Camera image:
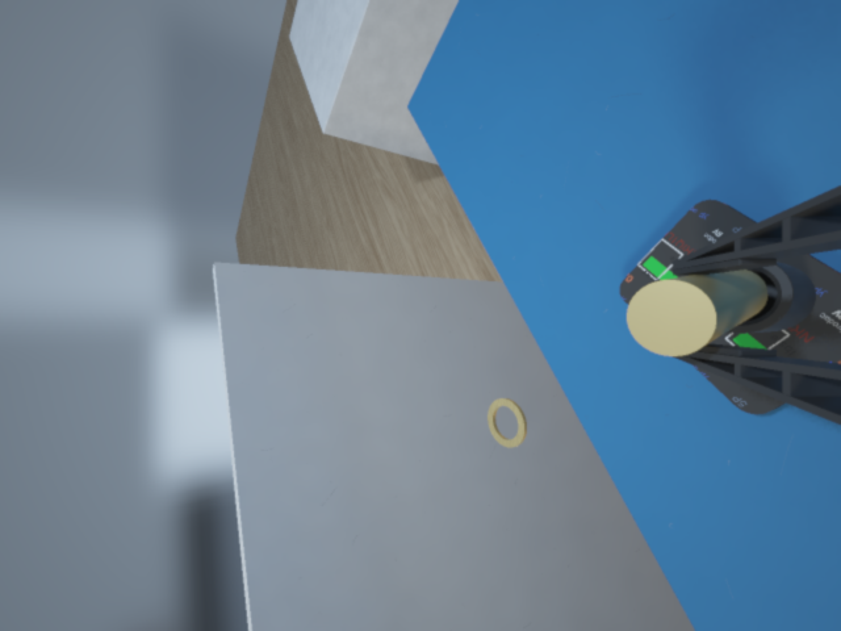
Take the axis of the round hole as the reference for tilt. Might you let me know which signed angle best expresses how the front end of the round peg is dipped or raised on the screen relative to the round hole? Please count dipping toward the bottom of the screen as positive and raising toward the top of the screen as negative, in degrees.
-6°

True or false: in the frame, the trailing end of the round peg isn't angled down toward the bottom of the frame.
False

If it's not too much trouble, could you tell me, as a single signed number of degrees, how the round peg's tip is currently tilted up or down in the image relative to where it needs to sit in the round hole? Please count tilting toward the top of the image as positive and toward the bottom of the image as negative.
+6°

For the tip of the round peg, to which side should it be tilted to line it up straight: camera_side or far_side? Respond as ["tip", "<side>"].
["tip", "camera_side"]

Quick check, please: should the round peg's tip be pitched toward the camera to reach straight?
Yes
